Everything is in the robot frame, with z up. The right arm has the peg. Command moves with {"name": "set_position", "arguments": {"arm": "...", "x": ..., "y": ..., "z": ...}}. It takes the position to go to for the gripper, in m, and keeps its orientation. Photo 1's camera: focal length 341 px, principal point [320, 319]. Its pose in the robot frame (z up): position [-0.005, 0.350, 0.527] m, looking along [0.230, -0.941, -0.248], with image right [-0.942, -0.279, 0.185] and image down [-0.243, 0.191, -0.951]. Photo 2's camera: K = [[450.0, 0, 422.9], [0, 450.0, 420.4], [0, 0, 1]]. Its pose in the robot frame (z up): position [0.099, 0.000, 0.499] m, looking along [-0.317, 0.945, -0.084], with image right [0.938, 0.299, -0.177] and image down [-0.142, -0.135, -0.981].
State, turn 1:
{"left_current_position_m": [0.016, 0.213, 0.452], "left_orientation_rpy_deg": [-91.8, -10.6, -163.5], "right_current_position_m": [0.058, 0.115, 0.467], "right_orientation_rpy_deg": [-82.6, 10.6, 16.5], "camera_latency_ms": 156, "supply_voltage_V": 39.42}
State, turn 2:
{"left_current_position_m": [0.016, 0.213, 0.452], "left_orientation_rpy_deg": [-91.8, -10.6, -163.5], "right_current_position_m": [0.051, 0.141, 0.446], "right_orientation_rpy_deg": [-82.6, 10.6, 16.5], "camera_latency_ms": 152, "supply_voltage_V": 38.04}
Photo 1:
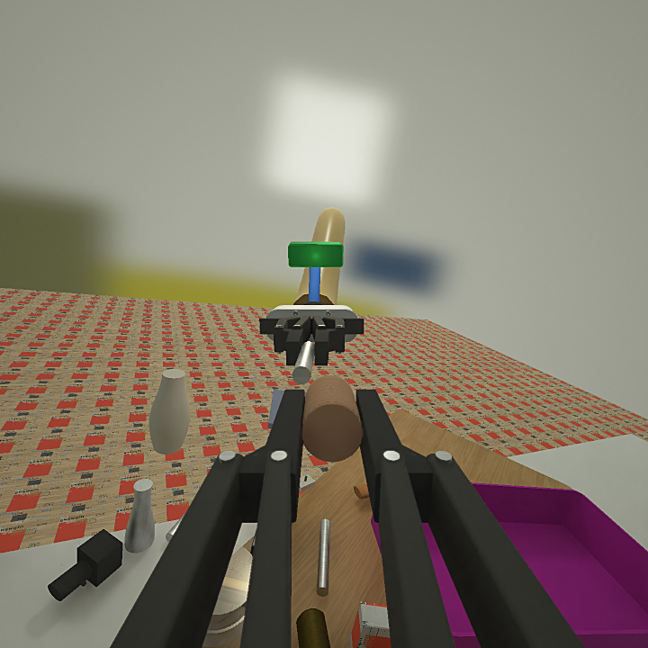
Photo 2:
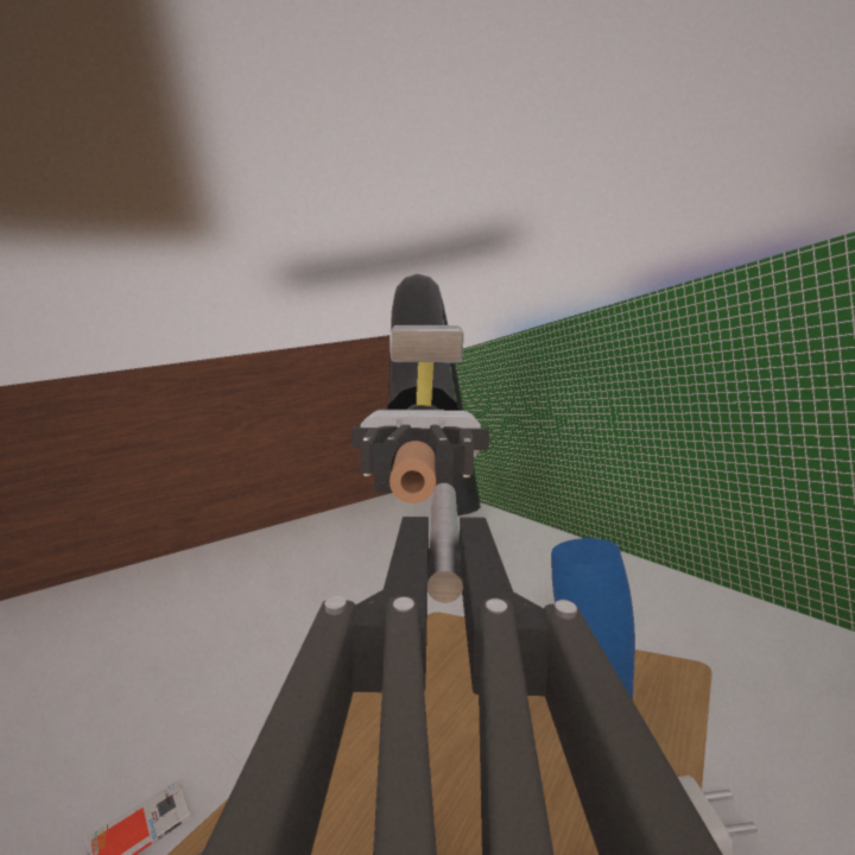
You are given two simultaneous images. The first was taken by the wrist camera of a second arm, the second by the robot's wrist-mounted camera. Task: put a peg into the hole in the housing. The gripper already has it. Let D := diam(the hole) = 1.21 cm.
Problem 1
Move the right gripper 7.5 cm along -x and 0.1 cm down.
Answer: {"name": "set_position", "arguments": {"arm": "right", "x": -0.024, "y": 0.141, "z": 0.445}}
